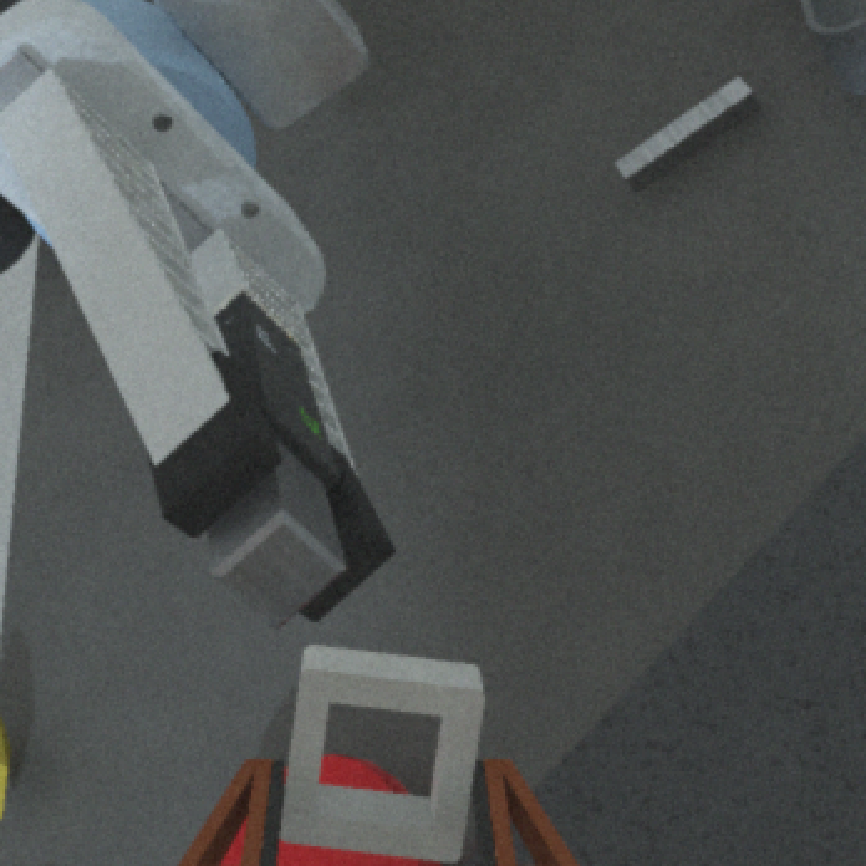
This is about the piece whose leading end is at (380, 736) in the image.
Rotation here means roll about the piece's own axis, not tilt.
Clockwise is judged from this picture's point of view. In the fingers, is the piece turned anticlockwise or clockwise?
clockwise
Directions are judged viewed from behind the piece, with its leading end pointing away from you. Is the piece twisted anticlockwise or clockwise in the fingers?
clockwise
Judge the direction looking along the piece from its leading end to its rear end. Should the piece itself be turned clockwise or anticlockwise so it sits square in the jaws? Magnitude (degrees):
8° clockwise
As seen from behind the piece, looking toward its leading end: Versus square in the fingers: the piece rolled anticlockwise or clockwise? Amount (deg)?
8° clockwise
